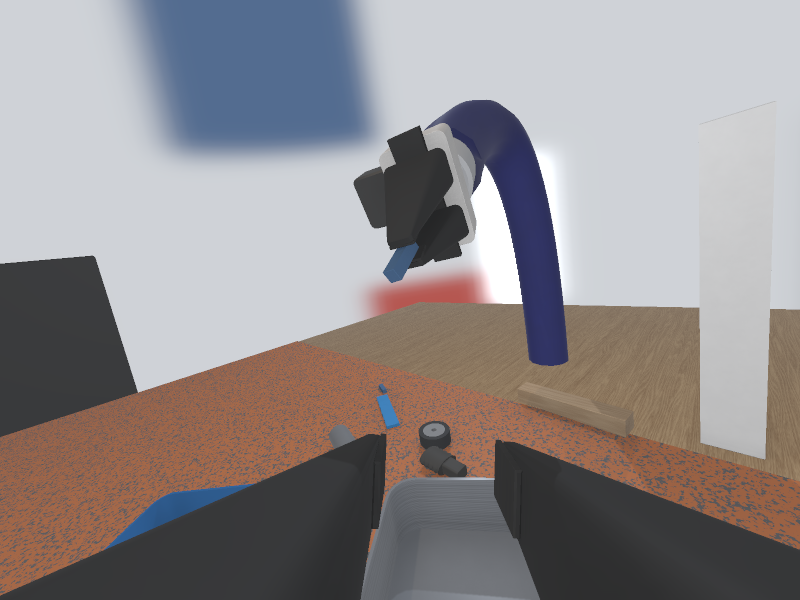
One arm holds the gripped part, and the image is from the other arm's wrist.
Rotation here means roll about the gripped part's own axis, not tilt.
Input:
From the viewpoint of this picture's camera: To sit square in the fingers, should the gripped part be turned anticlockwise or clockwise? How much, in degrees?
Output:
11 degrees clockwise

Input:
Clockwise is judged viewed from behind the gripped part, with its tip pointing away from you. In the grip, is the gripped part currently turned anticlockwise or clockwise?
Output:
clockwise

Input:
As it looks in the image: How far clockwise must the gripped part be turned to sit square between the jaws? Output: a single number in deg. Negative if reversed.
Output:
+11
